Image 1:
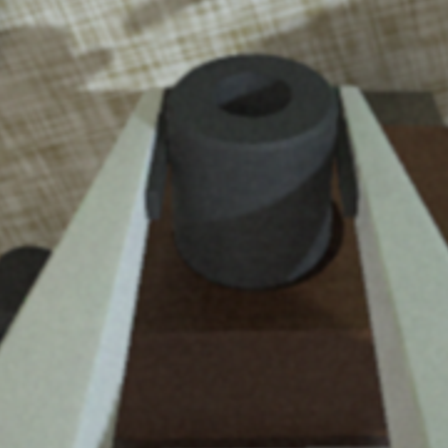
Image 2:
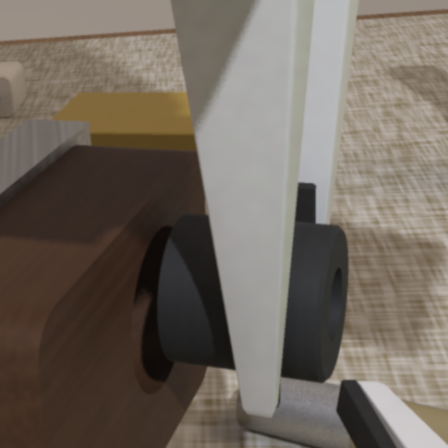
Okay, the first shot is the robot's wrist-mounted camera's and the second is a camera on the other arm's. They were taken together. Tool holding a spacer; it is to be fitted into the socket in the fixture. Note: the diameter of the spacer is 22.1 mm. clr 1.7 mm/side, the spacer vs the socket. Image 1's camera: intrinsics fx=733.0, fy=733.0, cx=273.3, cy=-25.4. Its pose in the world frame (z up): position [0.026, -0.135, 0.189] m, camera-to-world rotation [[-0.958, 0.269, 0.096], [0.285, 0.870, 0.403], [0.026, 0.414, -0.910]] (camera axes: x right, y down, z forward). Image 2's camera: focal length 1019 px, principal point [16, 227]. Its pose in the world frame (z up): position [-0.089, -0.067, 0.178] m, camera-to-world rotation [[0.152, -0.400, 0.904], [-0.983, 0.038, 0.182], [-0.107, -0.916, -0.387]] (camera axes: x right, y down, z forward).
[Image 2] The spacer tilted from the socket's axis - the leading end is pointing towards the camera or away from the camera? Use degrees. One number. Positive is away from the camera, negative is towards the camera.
0
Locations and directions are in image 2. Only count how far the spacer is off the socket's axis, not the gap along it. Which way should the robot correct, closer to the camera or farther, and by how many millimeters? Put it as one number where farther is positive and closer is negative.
+0.9 mm
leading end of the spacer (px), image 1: [252, 225]
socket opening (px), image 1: [258, 223]
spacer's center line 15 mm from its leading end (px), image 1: [252, 139]
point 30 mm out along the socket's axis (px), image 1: [259, 48]
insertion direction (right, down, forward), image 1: [-0.01, 0.91, 0.41]
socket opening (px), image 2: [161, 309]
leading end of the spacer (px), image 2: [181, 287]
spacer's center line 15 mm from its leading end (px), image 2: [283, 298]
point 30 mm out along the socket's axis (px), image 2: [369, 335]
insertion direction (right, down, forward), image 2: [-0.89, -0.08, 0.44]
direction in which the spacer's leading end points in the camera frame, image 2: [-0.89, -0.08, 0.44]
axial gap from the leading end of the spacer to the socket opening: 3.1 mm
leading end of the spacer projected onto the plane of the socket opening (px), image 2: [161, 284]
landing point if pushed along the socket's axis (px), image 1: [252, 241]
